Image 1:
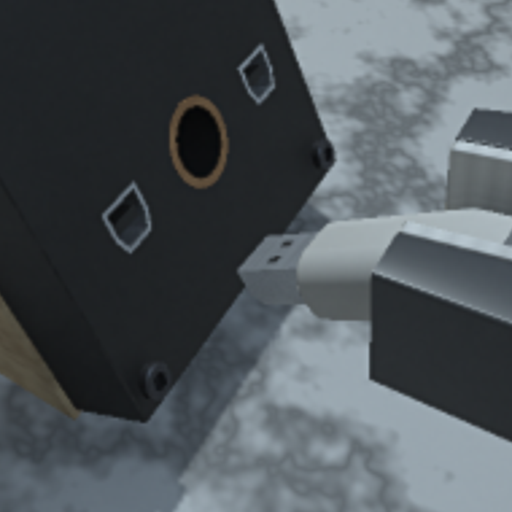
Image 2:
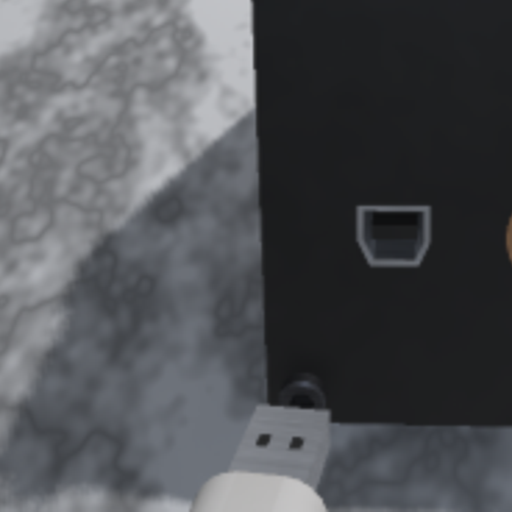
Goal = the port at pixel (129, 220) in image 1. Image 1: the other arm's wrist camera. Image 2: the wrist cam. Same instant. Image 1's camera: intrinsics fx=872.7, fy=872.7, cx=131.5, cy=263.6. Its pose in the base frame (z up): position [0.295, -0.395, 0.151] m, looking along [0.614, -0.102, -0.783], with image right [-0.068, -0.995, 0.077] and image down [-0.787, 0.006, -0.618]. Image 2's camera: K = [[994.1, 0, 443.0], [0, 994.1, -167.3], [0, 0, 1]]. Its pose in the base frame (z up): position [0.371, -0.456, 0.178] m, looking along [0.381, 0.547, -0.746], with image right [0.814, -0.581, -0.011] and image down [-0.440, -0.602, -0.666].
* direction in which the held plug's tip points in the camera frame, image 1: [-0.61, 0.04, 0.79]

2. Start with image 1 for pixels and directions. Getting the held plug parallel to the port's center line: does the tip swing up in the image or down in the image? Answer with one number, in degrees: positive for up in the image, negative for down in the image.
3

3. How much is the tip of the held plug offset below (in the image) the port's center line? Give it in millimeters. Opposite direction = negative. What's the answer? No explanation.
8

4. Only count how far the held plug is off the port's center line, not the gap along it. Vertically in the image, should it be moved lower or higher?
Higher
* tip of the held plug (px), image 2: (293, 438)
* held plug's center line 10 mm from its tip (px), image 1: (316, 271)
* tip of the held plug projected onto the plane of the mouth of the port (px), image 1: (111, 269)
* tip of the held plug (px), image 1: (262, 273)

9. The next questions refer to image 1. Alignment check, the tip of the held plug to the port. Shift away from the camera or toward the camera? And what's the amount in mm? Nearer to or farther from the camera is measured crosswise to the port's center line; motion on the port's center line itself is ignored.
away, 5 mm

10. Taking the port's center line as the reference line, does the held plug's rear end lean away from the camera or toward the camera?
toward

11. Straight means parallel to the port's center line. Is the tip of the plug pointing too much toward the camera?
No
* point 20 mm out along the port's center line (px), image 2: (381, 337)
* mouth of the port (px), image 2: (393, 235)
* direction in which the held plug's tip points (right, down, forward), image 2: [0.11, -0.08, 0.99]
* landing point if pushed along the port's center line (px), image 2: (331, 258)
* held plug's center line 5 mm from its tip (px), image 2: (281, 470)

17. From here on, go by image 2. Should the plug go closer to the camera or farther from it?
Closer

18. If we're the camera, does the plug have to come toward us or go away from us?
toward us
